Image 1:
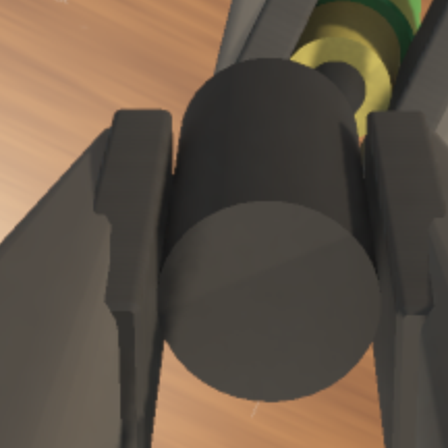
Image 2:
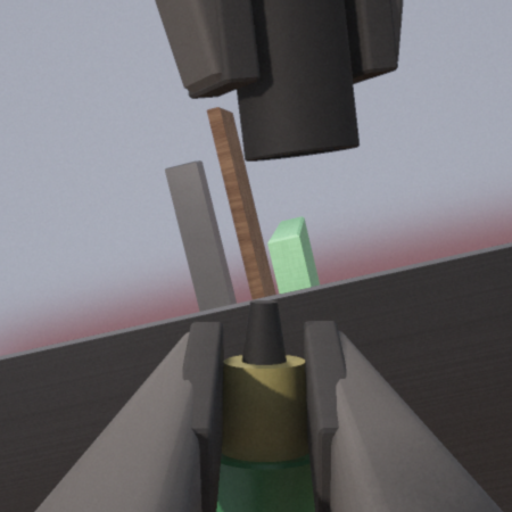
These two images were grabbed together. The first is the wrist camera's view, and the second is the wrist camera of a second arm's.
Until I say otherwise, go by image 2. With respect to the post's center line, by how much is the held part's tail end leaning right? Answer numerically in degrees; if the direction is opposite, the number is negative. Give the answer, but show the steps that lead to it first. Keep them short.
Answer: Leading end at x=302, y=154
20 mm back along its center line: x=287, y=30
If it were straight, that would be at x=301, y=29
The difference has a component of 13.8 px left
At about 6.2 px/mm, that's 13.8 / 6.2 = 2.2 mm
Its tail end leans asin(2.2 / 20) = 6° that way, so its leading end points right
=> -6
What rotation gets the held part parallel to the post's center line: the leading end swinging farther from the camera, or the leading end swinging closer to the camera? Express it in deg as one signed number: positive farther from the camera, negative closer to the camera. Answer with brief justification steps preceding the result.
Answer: Leading end at x=302, y=154
20 mm back along its center line: x=287, y=30
If it were straight, that would be at x=301, y=29
The difference has a component of 0.2 px closer to the camera
At about 1.17 px/mm, that's 0.2 / 1.17 = 0.2 mm
Its tail end leans asin(0.2 / 20) = 1° that way, so its leading end points farther from the camera
=> -1
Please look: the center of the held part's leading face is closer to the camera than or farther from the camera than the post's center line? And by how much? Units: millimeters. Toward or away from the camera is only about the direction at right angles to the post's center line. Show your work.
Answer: Image 2: leading end at x=302, y=154, post at x=263, y=301
Image 1: leading end at x=268, y=141, post at x=330, y=115
Let g be the gap along the axis, d the offset away from image 2's camera, and s the offset to the right in image 2
s ≈ 6.5 mm
In image 2 it looks 24.1 mm out along the axis: 0.99 g + 0.11 d = 24.1
In image 1 it looks 4.1 mm out along the axis: 0.32 g + 0.91 d - 0.25 s = 4.1
Solving: g = 24.6 mm, d = -2.4 mm
=> closer, 2.4 mm
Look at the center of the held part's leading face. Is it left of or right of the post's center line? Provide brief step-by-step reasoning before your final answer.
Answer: Leading end at x=302, y=154, post at x=263, y=301
Gap along the axis ≈ 24.5 mm
Pushed straight on, it lands at x=302, y=303
Its miss has a component of 39.1 px right
Scale that way ≈ 5.98 px/mm
Offset = 39.1 / 5.98 = 6.5 mm
=> right
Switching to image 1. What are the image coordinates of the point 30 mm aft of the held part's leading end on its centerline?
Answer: x=268, y=266
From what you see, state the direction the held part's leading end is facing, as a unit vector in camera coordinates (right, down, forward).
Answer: [0.06, -0.32, 0.94]
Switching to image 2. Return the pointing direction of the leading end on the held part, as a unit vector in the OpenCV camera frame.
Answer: [0.12, 0.99, 0.08]
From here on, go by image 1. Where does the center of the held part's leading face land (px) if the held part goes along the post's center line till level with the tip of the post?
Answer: x=290, y=74
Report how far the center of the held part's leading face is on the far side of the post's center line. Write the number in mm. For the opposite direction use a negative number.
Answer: -3.7
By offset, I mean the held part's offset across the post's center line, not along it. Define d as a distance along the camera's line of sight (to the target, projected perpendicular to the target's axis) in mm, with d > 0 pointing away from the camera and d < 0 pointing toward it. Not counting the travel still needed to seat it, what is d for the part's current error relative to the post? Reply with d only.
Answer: -3.7
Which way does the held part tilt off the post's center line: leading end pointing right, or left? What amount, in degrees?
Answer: left, 6°
